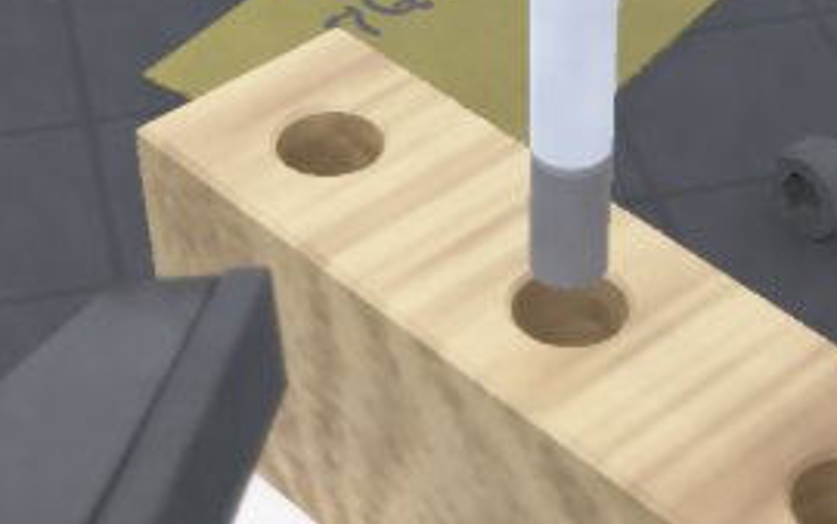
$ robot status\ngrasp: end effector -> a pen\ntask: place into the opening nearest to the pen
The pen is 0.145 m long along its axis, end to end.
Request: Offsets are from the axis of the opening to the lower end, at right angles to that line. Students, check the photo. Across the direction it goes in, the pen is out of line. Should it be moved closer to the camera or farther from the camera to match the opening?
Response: Closer
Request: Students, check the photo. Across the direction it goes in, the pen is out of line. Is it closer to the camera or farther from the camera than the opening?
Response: Farther
